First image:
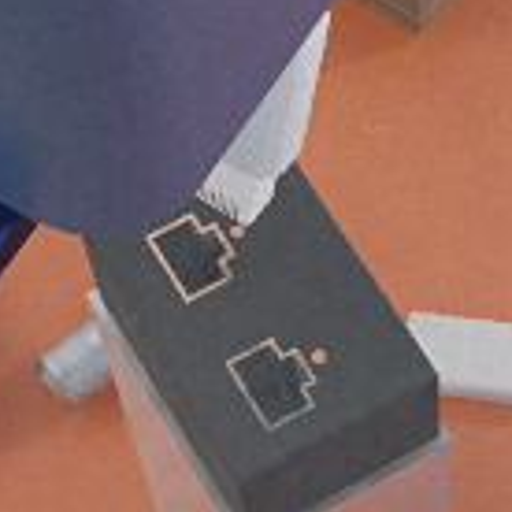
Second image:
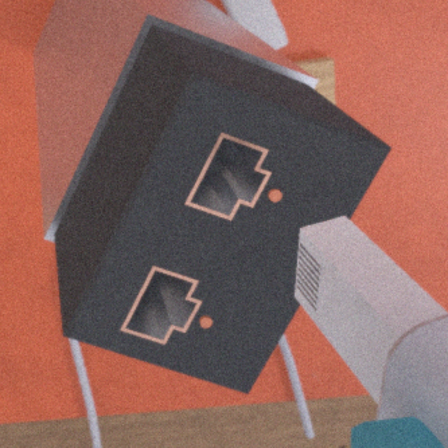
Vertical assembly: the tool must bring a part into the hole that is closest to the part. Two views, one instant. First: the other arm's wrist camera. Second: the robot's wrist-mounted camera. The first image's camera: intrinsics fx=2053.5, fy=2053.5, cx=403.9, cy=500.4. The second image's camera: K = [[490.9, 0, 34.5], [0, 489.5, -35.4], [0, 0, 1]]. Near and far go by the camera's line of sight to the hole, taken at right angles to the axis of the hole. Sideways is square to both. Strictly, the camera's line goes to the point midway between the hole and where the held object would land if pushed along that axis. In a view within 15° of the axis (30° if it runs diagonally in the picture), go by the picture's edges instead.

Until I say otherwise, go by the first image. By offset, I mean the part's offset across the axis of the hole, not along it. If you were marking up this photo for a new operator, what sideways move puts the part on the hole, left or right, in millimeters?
Left, 7.4 mm

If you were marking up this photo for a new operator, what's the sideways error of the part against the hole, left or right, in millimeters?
Right, 7.4 mm

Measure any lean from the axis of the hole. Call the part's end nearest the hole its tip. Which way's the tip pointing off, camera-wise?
Toward the camera.

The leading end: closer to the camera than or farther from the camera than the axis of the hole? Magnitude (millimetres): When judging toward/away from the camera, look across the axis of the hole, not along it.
farther, 2.5 mm

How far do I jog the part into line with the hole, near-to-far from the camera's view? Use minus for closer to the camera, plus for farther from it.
-2.5 mm

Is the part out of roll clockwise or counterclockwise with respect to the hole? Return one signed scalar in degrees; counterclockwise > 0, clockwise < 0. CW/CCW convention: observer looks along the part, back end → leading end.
28

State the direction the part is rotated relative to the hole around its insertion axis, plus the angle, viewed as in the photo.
counterclockwise, 28°

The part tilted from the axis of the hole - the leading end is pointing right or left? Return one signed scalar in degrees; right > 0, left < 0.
-11

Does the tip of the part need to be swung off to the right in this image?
Yes.
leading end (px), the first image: [227, 193]
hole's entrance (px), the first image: [189, 257]
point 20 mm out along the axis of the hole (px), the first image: [174, 191]
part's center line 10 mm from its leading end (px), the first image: [233, 153]
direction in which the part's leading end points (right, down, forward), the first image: [-0.17, 0.44, 0.88]
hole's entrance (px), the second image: [226, 177]
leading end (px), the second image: [318, 255]
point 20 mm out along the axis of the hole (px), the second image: [297, 283]
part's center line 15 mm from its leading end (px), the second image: [426, 376]
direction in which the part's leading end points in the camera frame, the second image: [-0.20, -0.27, 0.94]
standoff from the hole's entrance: 12.6 mm
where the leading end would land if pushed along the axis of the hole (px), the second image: [270, 193]
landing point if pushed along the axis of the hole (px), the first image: [234, 234]

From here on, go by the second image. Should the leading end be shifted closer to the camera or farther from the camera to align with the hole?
closer

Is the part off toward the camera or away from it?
away
